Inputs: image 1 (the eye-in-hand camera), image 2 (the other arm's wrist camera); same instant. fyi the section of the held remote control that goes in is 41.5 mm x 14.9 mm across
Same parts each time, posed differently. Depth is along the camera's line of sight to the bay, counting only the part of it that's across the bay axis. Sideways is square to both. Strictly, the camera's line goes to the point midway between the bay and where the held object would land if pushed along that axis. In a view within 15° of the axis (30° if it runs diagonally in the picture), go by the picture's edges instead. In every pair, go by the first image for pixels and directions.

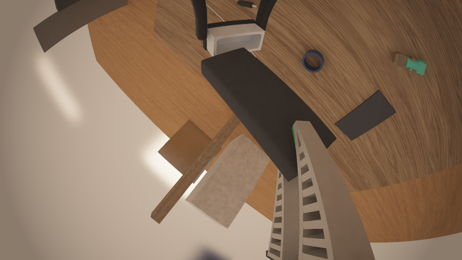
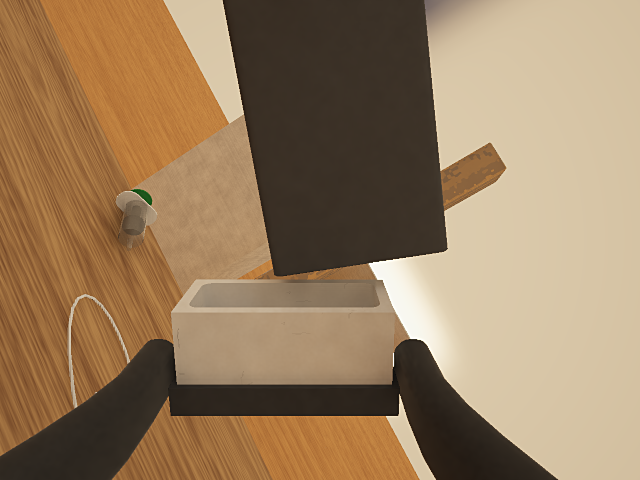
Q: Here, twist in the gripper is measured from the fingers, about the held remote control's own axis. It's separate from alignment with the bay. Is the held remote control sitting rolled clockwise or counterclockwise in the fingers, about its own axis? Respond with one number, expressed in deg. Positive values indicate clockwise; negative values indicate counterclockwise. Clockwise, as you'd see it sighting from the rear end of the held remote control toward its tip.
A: 0.0

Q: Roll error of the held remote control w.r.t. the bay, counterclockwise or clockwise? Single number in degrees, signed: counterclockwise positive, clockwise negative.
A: 0.4

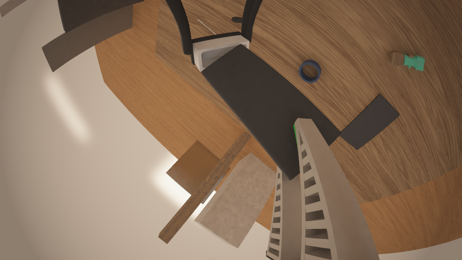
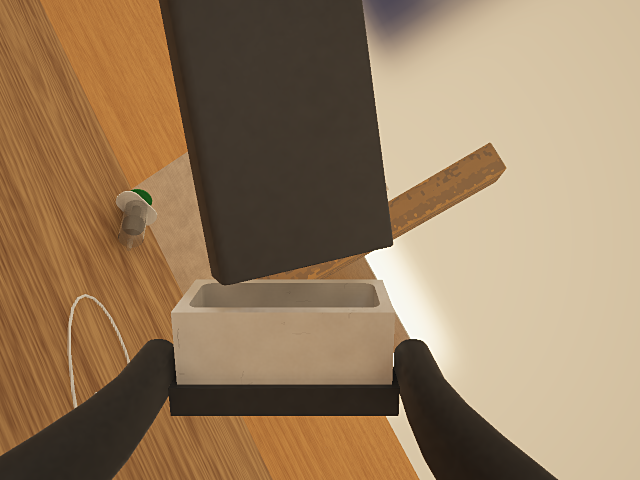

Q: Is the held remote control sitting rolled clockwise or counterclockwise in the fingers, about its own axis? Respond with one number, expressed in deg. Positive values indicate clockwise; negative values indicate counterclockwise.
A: -22.6

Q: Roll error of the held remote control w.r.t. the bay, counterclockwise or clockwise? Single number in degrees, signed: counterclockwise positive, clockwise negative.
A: 23.3
